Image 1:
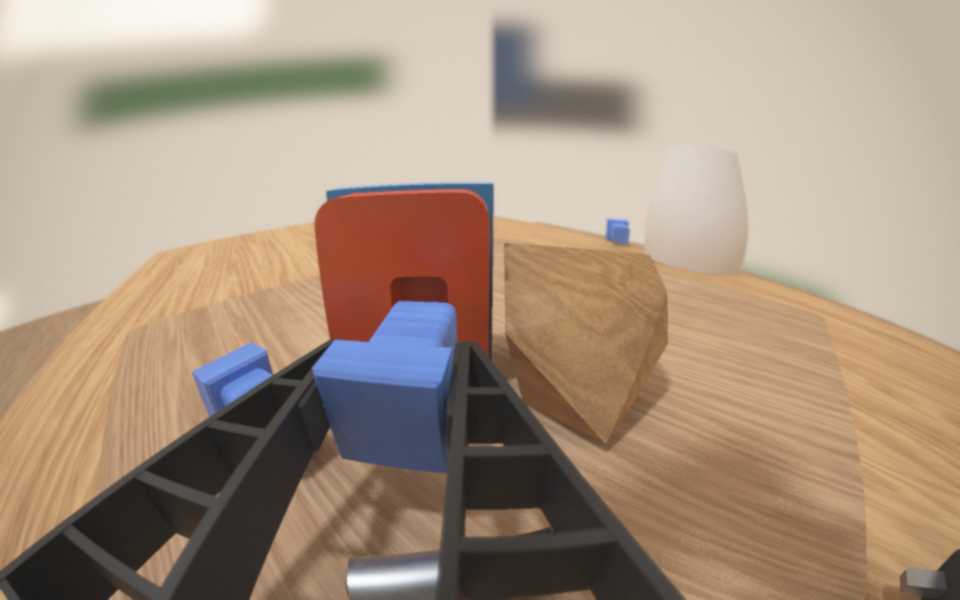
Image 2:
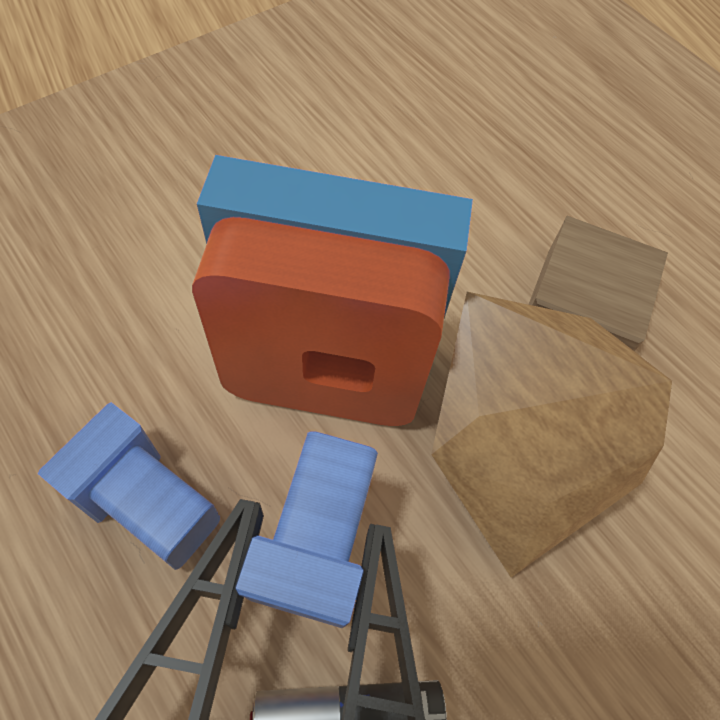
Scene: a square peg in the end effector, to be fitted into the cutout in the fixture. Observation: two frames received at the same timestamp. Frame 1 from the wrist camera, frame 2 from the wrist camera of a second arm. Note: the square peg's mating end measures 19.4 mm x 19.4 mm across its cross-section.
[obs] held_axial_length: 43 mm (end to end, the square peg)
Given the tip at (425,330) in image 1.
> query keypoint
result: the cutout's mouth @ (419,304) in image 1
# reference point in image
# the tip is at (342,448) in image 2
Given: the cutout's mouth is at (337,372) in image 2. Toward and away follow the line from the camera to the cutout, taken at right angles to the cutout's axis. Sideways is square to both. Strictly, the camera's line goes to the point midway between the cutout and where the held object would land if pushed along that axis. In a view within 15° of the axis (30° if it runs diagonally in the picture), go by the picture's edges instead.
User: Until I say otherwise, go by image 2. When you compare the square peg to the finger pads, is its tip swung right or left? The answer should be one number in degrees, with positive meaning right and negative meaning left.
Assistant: 5

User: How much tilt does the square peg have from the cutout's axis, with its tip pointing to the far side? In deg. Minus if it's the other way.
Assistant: -4

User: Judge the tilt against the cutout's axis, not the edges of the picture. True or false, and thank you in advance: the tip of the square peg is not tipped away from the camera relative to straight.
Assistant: True

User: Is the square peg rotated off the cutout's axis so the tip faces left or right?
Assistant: Right

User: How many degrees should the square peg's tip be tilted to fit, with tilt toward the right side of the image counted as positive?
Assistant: -5°
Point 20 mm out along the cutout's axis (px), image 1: (409,327)
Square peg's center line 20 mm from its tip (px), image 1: (409,367)
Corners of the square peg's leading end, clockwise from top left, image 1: (393,301), (454,304), (456,357), (400,353)
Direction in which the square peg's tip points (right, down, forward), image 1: [0.09, -0.41, 0.91]
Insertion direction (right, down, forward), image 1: [0.00, -0.35, 0.94]
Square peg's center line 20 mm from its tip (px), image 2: (321,520)
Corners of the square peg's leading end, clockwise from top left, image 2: (308,429), (377,448), (373,466), (310,449)
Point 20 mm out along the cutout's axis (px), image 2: (324,435)
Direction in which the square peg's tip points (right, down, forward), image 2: [0.27, -0.88, 0.40]
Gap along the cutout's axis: 22.9 mm
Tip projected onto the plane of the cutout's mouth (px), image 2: (356,375)
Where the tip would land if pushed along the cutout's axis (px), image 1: (434,303)
